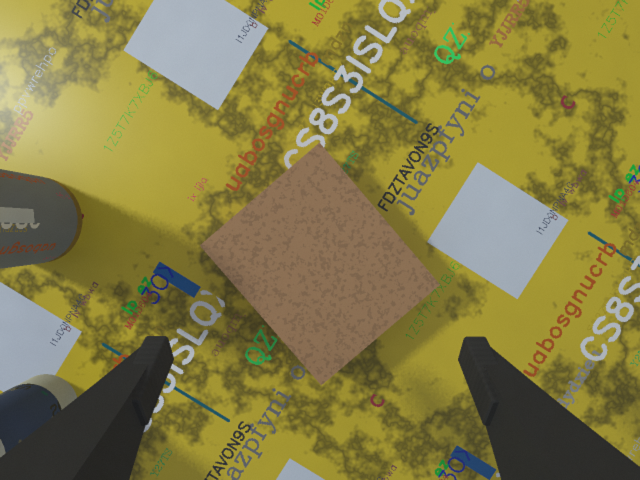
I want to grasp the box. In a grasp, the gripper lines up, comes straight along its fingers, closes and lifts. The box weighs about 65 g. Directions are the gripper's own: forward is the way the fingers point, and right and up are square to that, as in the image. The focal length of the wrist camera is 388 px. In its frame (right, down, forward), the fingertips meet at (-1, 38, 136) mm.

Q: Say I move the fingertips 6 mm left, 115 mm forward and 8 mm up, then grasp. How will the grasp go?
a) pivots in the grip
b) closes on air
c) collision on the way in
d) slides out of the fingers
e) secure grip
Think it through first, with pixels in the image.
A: Open fingertips: (220, 188) and (391, 189)
Their height above the table: 10 mm
Way in: clear.
The fingers overlap it by 26 mm from their tips.
They meet a corner or a slope.
That's too steep for friction to hold.
Answer: d

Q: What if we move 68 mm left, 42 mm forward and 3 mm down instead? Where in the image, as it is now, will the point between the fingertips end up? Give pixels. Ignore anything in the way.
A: (164, 279)

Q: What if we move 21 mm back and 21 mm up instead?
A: (316, 352)
